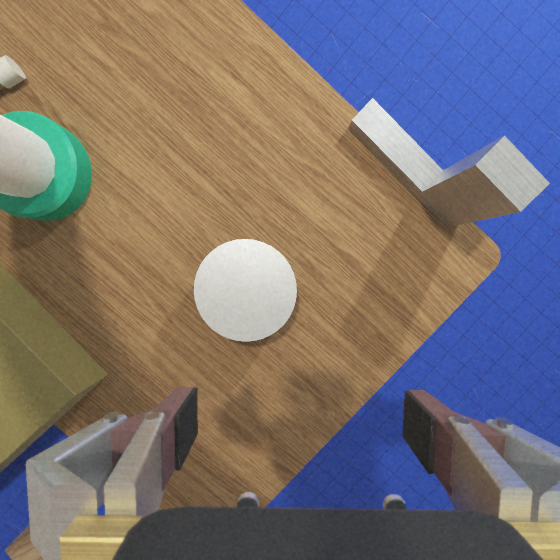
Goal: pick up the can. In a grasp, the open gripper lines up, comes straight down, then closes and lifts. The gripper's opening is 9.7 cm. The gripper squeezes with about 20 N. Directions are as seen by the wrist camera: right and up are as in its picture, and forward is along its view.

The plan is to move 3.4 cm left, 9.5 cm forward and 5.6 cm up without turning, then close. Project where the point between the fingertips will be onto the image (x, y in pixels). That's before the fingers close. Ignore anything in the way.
(251, 287)

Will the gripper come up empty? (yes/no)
no

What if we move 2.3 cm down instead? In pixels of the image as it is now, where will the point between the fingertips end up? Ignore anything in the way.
(300, 459)

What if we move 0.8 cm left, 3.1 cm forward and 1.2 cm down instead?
(282, 404)

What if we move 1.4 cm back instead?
(303, 430)
